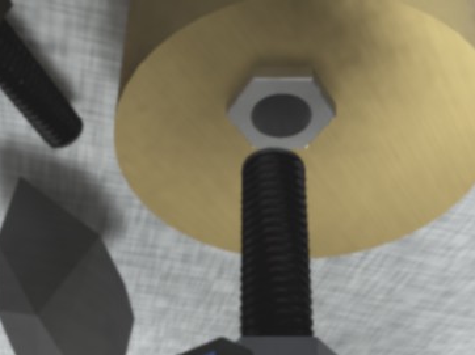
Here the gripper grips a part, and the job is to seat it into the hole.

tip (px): x=273, y=167
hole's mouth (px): x=281, y=116
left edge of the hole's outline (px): x=250, y=117
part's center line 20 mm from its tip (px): x=275, y=260
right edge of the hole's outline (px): x=312, y=115
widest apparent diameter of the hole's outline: 61 px
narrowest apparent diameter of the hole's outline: 44 px
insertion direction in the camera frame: [0.00, -0.88, 0.47]
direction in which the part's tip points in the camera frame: [0.00, -0.88, 0.47]

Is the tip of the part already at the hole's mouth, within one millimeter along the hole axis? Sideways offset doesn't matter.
no
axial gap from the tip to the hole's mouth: 21 mm
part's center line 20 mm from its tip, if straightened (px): x=275, y=260

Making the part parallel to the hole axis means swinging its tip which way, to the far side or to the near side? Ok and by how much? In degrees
0 deg

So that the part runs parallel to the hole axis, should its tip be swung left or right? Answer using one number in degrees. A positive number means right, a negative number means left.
0

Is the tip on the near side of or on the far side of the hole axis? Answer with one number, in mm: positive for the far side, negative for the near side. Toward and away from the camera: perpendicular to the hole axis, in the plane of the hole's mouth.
-9

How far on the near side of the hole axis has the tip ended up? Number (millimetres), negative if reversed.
+9
